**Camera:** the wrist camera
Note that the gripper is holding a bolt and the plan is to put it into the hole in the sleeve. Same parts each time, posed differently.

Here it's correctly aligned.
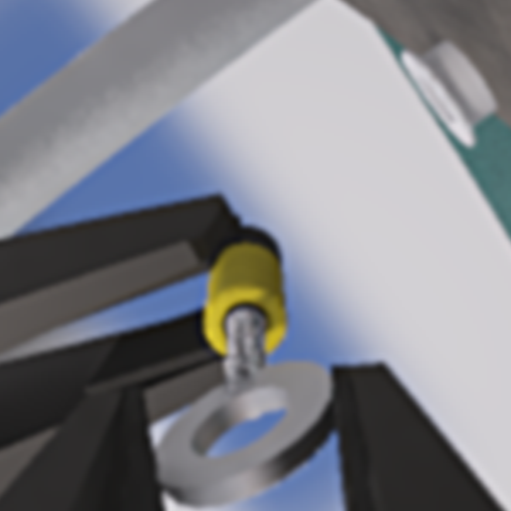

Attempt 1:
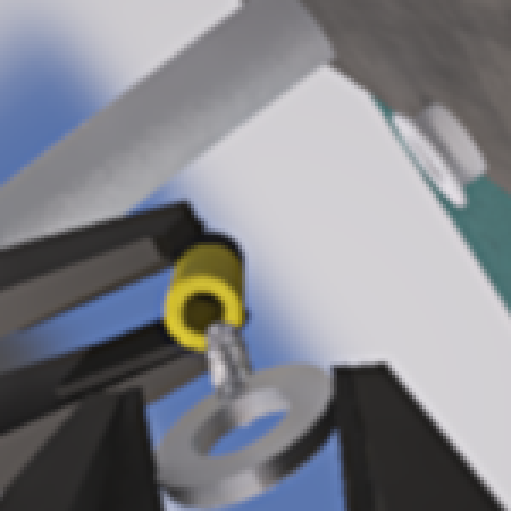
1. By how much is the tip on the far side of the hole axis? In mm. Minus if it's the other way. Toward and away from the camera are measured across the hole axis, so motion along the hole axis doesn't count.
1
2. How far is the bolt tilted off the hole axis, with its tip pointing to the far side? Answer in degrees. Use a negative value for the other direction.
0

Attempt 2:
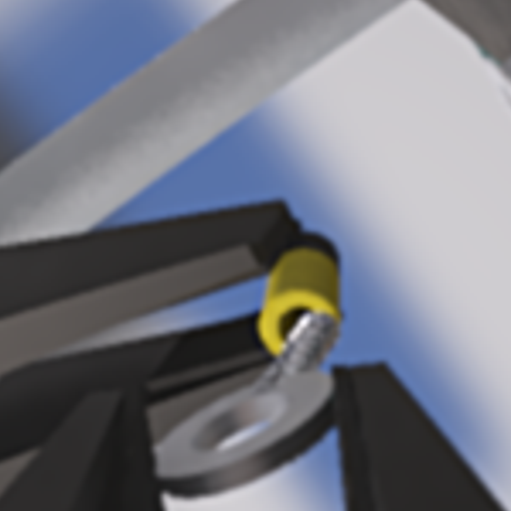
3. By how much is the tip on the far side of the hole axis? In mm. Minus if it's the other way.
-3
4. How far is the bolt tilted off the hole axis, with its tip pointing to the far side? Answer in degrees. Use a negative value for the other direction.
-1

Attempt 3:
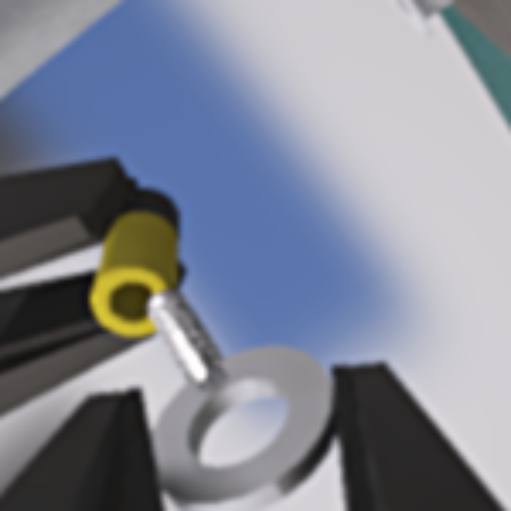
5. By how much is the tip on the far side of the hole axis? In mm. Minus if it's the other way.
-2
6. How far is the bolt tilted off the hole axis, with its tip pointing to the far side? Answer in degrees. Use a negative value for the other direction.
4

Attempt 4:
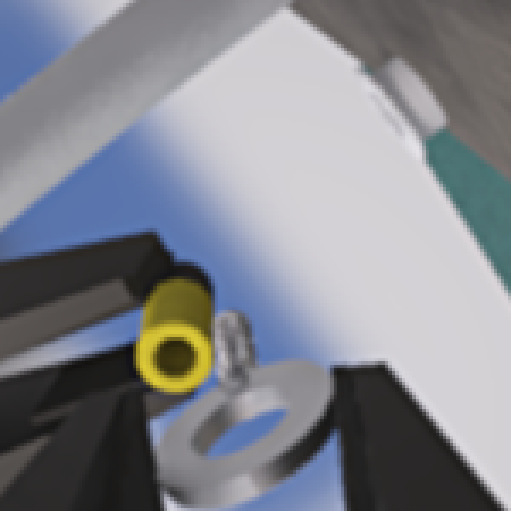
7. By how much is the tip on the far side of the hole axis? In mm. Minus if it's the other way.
-7
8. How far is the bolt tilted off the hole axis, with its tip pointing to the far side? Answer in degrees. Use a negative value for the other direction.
0

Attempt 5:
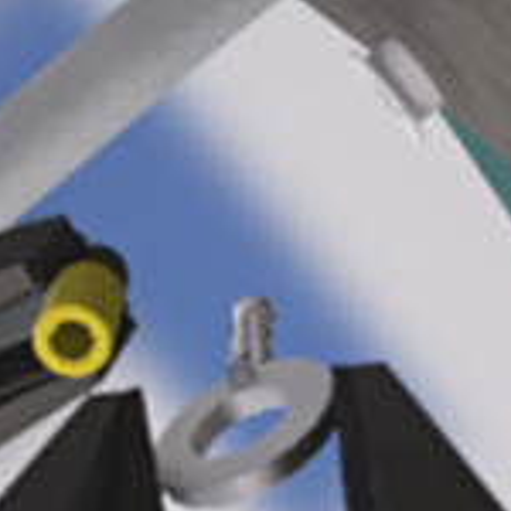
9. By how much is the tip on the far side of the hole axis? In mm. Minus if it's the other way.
-10
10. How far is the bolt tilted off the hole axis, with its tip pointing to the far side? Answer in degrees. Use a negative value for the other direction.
-4

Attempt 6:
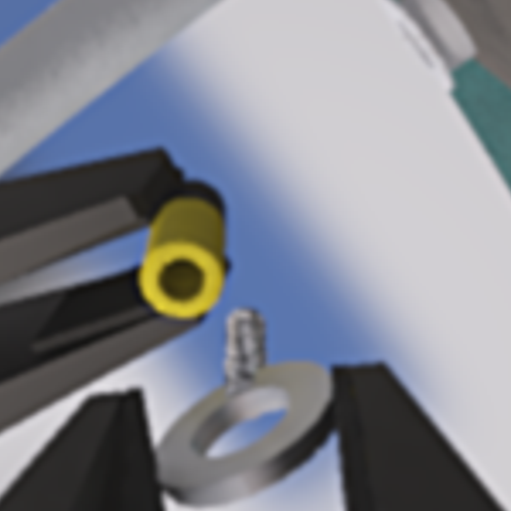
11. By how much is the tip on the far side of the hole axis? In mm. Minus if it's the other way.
5
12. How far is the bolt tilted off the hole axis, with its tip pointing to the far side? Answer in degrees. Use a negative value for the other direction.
3

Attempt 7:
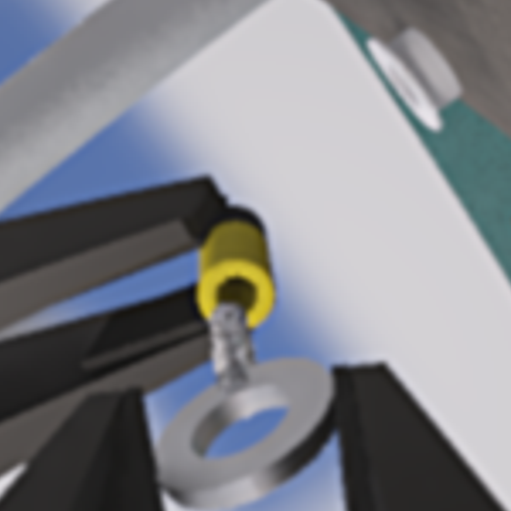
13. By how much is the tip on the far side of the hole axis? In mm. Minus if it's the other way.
-1
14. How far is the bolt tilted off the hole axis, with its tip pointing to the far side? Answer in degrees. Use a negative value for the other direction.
-1
